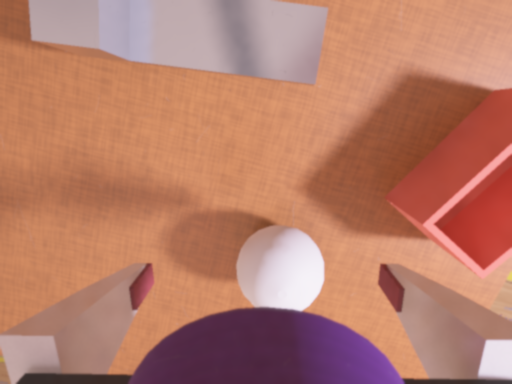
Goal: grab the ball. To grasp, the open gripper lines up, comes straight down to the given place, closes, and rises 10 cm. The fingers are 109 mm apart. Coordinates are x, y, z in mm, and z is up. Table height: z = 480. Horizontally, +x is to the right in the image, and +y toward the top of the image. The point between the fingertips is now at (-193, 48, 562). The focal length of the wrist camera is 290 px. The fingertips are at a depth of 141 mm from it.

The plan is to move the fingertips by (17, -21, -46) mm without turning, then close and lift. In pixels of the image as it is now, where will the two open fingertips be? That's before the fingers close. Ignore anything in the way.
(207, 265) and (374, 265)

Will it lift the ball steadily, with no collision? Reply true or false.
true

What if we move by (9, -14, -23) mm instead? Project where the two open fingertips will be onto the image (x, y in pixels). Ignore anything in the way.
(185, 272) and (375, 273)
